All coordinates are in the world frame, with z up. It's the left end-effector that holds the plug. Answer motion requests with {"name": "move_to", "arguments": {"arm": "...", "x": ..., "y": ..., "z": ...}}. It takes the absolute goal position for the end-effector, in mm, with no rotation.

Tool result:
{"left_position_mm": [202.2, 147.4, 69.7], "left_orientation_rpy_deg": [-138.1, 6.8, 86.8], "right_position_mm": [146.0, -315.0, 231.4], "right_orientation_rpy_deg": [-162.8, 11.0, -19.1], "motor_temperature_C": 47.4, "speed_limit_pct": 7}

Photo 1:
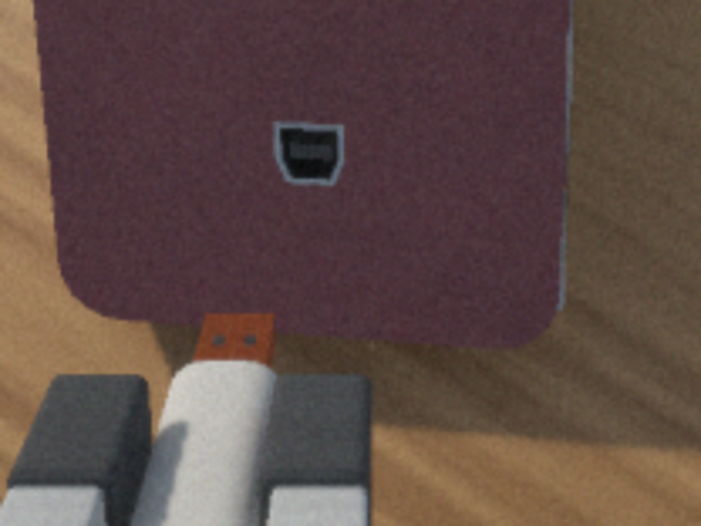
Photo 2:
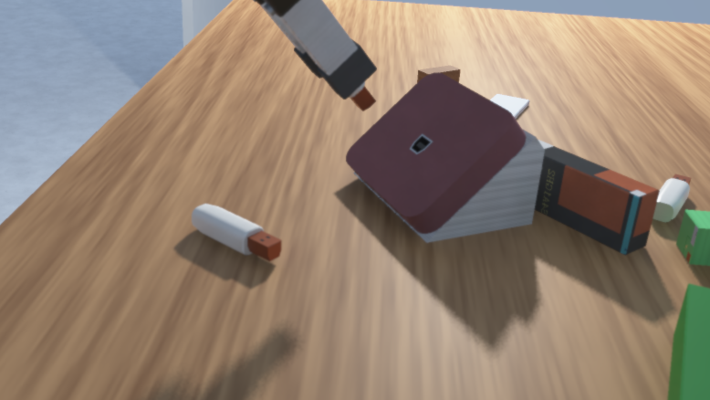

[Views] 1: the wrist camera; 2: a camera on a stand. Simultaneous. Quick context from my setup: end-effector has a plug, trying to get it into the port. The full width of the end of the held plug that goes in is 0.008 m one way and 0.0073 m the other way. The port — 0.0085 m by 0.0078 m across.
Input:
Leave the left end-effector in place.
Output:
{"name": "move_to", "arguments": {"arm": "left", "x": 202.2, "y": 147.4, "z": 69.7}}
